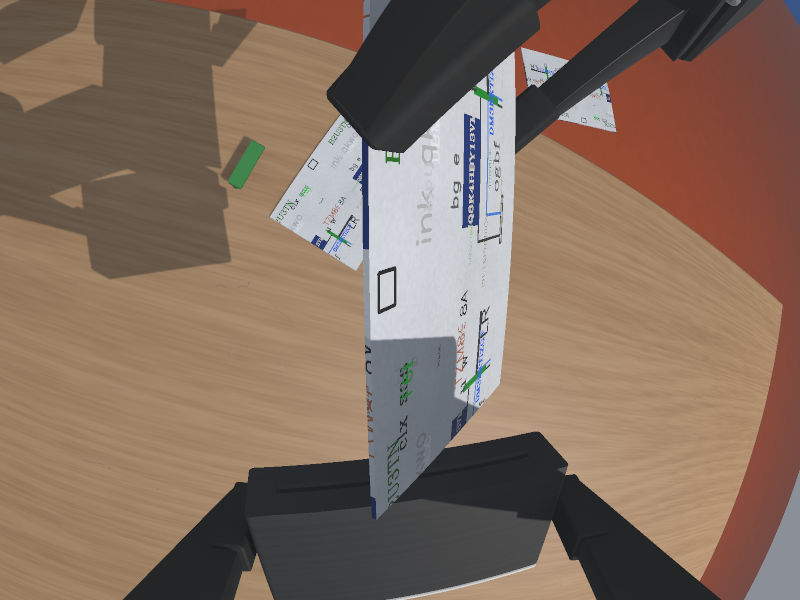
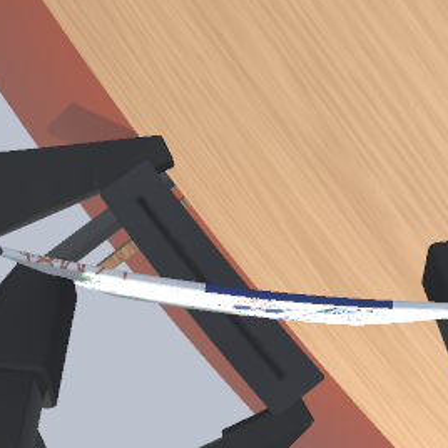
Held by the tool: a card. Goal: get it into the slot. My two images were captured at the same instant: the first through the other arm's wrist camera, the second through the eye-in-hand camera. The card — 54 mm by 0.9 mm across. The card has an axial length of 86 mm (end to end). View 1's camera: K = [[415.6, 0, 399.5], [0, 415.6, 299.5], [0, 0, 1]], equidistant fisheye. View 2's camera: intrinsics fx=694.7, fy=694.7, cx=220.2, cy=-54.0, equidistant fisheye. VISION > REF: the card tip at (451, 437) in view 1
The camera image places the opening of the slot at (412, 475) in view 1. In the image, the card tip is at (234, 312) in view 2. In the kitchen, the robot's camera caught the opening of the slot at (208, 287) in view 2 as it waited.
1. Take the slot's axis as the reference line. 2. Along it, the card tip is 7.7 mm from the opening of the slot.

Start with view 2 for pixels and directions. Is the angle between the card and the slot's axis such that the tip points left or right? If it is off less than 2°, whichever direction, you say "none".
none
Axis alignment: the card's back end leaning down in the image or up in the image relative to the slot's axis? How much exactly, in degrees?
up, 0.5°
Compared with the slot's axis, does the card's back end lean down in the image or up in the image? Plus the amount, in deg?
up, 0.5°
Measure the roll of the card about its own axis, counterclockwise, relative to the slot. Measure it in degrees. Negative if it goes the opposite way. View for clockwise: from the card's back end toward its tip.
44.6
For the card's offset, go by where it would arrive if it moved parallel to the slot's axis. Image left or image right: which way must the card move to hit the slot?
Image left
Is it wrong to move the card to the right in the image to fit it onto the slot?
Yes
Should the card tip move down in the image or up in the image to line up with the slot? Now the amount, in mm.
up, 6.0 mm
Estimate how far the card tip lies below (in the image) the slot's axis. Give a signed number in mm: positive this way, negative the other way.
6.0
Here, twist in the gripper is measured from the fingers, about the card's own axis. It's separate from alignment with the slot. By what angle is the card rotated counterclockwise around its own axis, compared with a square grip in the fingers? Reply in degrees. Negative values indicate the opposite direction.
-9.3
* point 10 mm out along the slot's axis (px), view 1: (413, 436)
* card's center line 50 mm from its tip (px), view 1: (464, 179)
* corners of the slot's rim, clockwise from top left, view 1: (284, 486), (523, 452), (526, 455), (284, 490)
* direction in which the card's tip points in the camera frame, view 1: [0.00, 0.96, 0.29]
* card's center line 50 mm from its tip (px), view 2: (242, 305)
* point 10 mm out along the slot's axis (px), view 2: (207, 285)
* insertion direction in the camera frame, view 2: [0.00, 0.51, 0.86]
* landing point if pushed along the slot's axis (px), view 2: (234, 312)
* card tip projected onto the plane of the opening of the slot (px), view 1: (449, 466)
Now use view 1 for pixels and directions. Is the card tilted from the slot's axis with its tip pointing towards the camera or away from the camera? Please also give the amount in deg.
towards, 0.5°
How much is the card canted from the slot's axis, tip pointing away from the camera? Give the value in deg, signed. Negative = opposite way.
-0.5
